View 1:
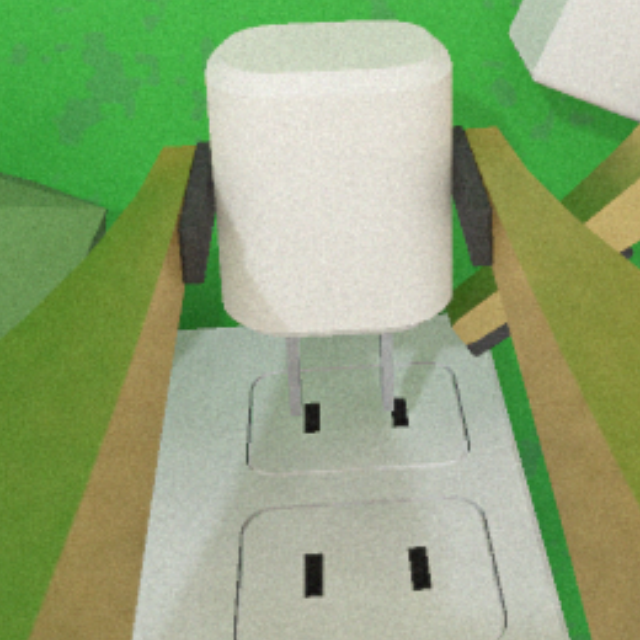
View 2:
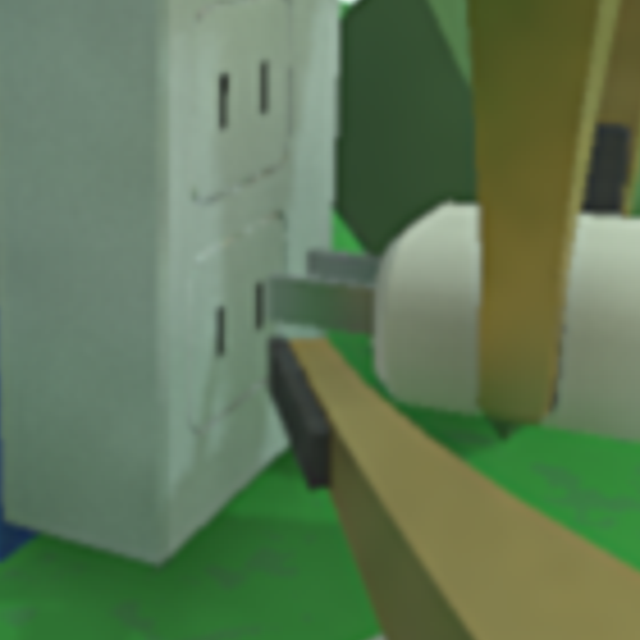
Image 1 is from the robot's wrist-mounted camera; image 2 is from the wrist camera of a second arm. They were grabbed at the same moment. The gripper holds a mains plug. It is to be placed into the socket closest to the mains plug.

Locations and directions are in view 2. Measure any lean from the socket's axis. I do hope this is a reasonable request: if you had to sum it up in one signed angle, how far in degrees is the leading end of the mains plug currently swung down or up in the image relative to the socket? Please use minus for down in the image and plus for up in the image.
-2°

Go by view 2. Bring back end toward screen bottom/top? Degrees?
Toward screen bottom, 2°

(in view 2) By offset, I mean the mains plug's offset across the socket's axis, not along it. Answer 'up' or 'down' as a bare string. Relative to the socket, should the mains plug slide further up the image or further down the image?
down
